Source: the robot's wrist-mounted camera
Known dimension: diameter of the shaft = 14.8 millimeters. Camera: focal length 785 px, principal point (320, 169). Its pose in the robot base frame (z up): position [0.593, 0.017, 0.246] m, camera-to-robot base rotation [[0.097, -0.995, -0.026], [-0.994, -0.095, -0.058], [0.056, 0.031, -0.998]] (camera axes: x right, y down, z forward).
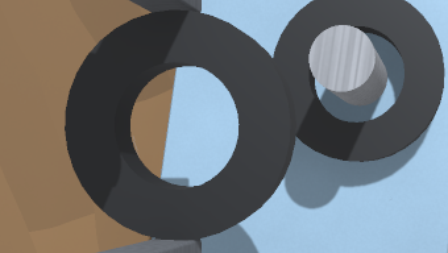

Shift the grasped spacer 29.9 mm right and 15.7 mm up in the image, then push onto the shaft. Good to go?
Not yet. Swing the grasped spacer's tail end 4 degrees left and 3 degrees up in the image, pivoting on its leading end. Then make that move, and slide it straight on.
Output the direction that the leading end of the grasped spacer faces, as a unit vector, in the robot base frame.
[0.03, -0.15, -0.99]
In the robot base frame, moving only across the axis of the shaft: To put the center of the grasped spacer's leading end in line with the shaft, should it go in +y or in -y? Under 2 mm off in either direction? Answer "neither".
-y
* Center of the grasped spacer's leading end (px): (188, 126)
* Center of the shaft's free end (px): (341, 58)
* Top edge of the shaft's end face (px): (341, 25)
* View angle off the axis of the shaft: 11 degrees
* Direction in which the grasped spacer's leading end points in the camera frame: [0.09, -0.05, 0.99]
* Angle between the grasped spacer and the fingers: 5 degrees
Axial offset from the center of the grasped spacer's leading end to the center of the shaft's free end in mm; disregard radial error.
Hard to tell from nearly end-on: about 8 to 26 mm. A look from the side would help.
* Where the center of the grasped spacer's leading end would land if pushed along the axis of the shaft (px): (211, 130)
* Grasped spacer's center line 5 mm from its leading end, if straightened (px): (180, 125)
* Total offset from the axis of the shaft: 33.8 mm
